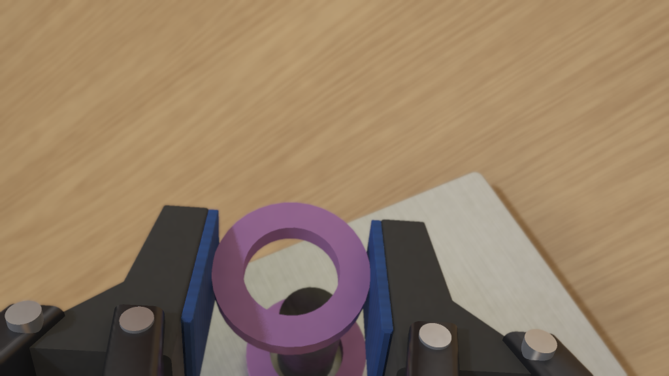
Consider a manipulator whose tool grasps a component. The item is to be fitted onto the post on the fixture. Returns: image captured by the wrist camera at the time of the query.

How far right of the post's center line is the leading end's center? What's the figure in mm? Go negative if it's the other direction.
-4.6
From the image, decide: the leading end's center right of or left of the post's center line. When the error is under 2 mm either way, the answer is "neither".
Left
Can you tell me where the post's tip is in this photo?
(311, 317)
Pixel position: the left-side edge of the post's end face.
(278, 314)
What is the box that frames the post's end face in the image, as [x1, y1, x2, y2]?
[278, 287, 344, 349]
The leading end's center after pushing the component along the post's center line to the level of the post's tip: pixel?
(288, 315)
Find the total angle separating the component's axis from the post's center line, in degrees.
0
